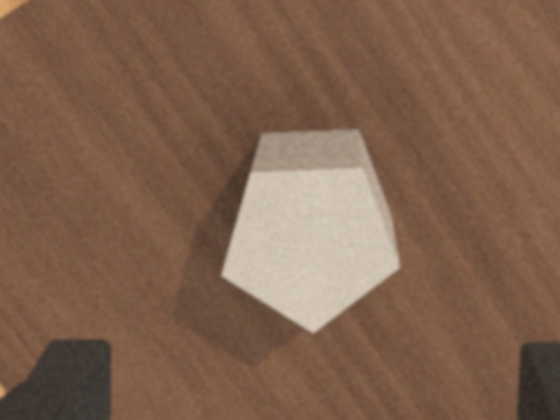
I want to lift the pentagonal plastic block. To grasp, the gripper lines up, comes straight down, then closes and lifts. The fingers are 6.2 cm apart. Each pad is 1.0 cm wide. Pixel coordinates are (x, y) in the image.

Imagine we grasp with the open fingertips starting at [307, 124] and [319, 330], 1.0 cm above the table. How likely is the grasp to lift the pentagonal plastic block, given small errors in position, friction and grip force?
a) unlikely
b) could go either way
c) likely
c
